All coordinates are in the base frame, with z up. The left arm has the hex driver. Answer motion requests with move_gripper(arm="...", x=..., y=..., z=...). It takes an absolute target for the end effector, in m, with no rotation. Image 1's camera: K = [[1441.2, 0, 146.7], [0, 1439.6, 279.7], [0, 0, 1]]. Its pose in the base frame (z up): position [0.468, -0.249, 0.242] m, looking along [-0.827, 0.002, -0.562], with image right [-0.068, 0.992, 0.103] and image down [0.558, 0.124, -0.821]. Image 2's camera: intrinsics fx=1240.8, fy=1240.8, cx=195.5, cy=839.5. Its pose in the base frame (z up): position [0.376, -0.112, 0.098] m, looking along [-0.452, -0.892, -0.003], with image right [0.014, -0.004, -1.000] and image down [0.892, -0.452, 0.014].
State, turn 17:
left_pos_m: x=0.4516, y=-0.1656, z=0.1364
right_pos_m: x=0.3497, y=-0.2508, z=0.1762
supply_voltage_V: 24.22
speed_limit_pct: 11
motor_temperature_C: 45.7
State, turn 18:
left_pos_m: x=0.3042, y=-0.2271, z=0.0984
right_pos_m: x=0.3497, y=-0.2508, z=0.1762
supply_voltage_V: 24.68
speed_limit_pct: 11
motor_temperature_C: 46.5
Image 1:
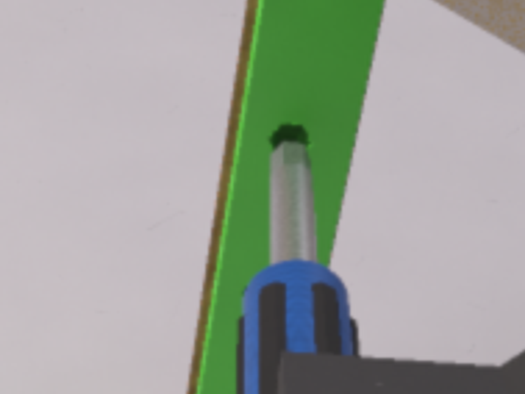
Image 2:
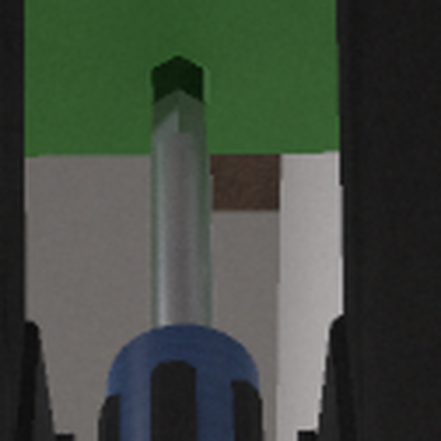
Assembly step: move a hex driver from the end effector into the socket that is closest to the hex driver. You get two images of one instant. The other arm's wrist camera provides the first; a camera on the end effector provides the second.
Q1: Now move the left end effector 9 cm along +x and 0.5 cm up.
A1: move_gripper(arm="left", x=0.3942, y=-0.2271, z=0.1034)
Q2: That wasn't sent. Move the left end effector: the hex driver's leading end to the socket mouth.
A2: move_gripper(arm="left", x=0.2974, y=-0.2271, z=0.0984)
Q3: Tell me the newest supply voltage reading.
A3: 24.68 V
